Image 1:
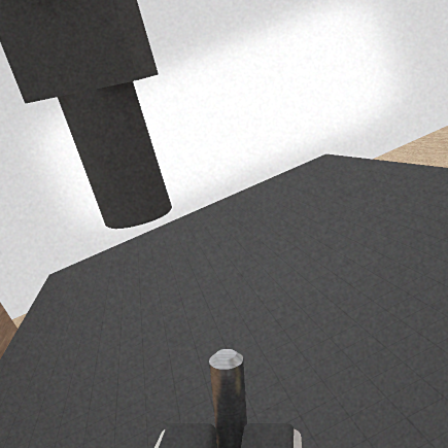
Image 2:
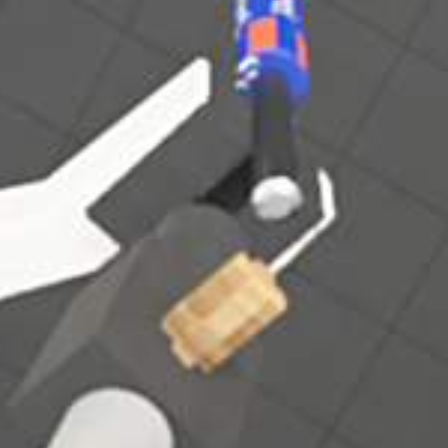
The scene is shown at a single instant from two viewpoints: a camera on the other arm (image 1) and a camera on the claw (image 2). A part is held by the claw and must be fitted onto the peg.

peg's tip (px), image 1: (225,354)
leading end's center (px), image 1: (139,217)
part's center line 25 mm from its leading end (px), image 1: (76,33)
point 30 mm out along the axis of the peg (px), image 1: (212,178)
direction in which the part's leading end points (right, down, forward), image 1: [0.19, 0.88, 0.43]
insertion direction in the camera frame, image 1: [0.00, 0.90, 0.43]
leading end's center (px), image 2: (202,249)
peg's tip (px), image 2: (277,204)
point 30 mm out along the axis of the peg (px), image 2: (283,340)
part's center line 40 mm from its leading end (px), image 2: (118,437)
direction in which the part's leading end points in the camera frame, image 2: [0.14, -0.29, 0.95]
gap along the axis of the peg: 24.4 mm
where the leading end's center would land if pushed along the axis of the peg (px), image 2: (207,148)
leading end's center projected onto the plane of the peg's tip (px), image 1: (159,356)
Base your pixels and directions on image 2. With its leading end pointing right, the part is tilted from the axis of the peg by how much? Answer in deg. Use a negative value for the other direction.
+8
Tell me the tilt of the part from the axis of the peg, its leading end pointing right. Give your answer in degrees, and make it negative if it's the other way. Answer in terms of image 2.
+8
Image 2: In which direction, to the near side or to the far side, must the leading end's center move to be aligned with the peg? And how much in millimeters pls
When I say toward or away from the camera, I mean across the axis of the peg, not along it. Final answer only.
far side, 7.4 mm
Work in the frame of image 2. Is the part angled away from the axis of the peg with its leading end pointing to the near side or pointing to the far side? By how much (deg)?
far side, 7°
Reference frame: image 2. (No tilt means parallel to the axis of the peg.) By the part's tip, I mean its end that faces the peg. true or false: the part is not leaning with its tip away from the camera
false
